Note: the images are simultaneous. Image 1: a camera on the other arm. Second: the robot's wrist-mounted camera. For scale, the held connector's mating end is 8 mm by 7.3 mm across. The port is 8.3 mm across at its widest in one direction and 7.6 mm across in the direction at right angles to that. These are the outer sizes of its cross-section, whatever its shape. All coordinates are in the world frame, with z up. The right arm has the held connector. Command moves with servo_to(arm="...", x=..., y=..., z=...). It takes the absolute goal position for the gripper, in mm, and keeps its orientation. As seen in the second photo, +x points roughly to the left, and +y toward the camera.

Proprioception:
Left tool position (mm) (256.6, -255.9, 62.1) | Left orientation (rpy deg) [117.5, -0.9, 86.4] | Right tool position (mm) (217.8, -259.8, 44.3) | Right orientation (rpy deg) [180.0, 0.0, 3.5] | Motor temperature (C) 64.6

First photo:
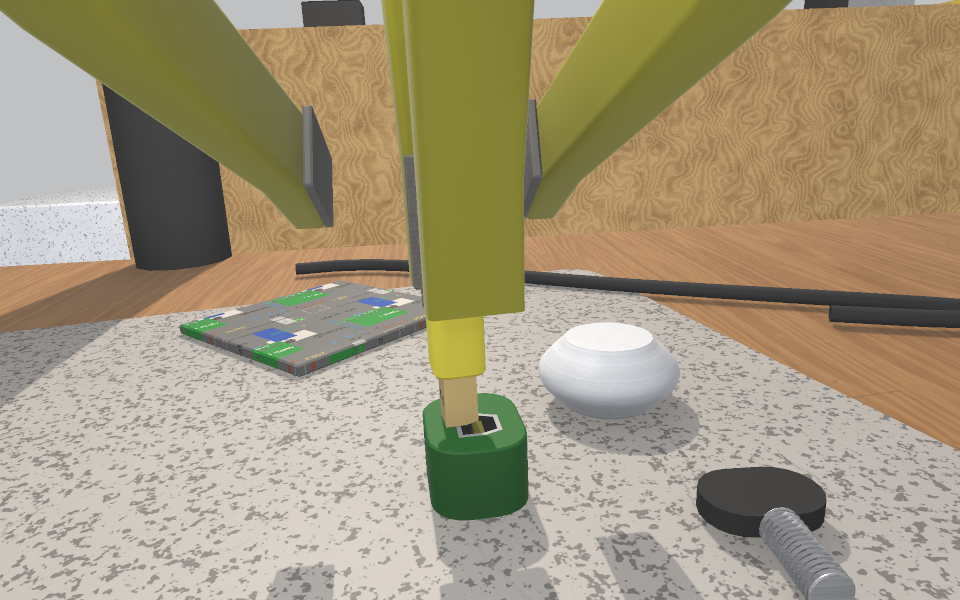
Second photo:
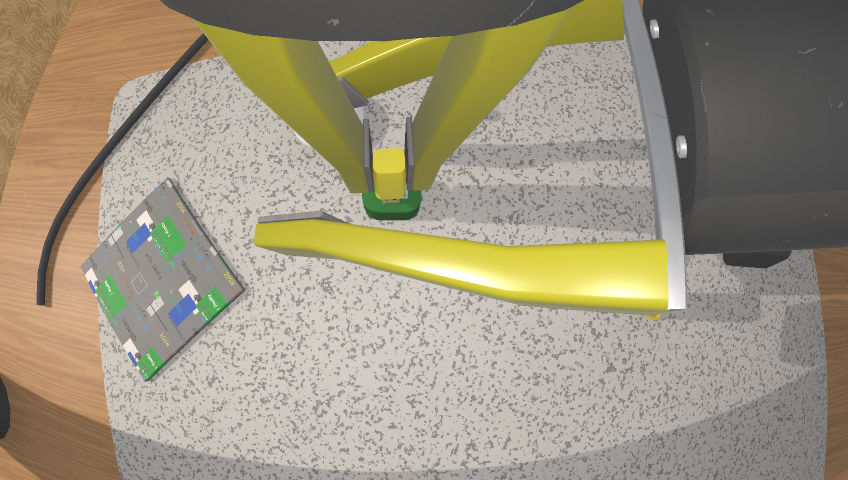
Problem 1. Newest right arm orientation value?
[180.0, 0.0, 3.5]
